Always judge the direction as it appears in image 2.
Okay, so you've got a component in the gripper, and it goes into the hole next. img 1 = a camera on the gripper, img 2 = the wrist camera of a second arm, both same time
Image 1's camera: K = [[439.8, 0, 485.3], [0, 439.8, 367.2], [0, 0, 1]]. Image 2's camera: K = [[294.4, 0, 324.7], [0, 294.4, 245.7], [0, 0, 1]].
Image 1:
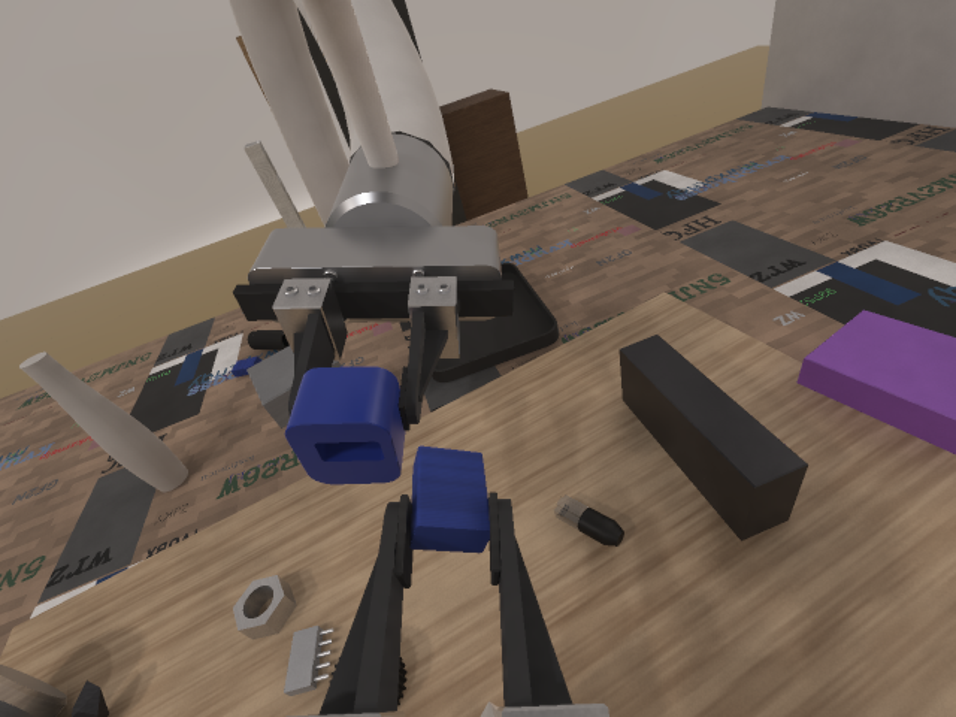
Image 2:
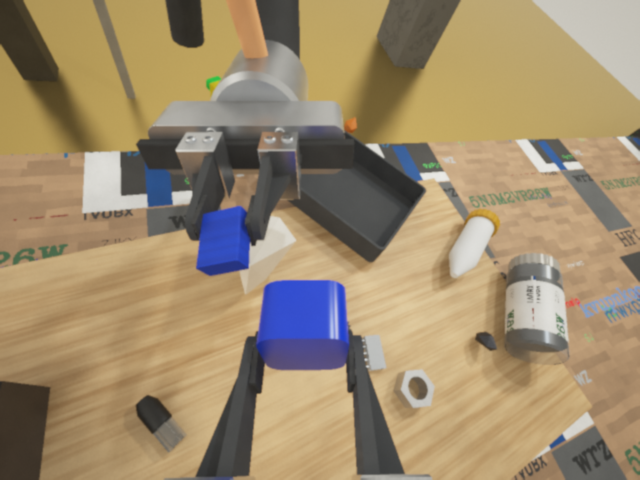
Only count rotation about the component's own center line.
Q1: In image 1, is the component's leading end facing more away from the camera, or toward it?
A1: Away

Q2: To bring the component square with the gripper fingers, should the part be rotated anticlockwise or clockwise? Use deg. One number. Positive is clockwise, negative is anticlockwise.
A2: 16

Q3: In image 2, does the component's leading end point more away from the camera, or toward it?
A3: Toward
